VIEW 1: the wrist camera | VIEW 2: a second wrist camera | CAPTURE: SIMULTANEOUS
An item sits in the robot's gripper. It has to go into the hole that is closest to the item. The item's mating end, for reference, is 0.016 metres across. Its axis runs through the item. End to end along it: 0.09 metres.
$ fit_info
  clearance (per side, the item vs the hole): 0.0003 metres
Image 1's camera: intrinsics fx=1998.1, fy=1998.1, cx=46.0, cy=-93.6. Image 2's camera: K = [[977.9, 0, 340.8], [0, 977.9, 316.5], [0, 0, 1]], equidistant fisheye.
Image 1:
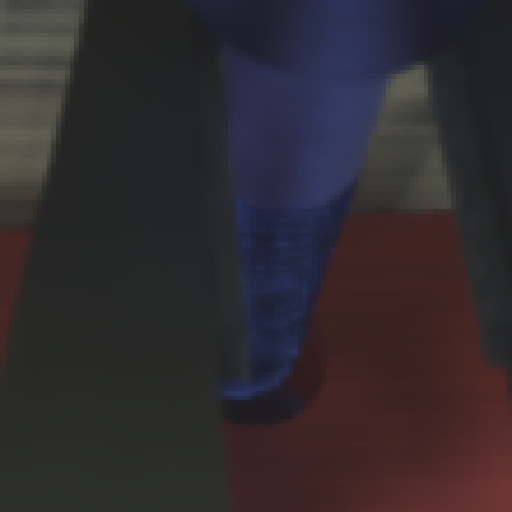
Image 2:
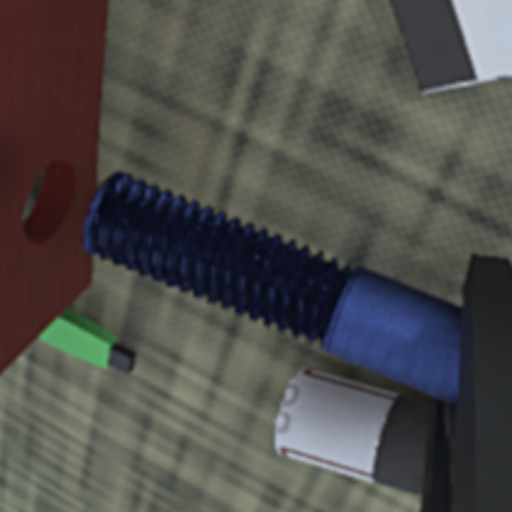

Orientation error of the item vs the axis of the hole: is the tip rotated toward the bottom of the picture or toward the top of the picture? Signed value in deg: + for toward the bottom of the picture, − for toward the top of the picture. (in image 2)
-0.4

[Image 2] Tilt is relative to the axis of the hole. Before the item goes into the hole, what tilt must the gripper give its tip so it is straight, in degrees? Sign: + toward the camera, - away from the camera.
-5.4°

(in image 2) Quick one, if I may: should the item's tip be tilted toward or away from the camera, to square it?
Away

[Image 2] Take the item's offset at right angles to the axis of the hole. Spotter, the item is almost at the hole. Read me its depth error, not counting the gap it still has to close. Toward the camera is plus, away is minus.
+3 mm

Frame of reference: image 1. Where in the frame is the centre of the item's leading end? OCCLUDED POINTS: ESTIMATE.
x=229, y=330

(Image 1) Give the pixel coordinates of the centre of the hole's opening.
x=254, y=354

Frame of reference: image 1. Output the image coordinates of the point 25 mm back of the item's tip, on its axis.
x=255, y=230

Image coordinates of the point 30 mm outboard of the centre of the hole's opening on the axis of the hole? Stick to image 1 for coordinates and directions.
x=270, y=260

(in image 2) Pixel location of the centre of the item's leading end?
x=102, y=211

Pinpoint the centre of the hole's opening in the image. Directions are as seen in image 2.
x=50, y=202

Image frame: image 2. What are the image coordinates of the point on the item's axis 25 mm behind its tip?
x=233, y=264

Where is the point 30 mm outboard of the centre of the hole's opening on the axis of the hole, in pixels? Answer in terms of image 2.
x=194, y=259

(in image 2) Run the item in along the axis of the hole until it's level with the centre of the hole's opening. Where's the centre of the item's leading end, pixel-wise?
x=46, y=189

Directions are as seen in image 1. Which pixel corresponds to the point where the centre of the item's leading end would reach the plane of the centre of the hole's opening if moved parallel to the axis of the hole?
x=225, y=365

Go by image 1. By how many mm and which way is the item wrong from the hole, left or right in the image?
3 mm left

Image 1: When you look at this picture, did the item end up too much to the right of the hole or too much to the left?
left
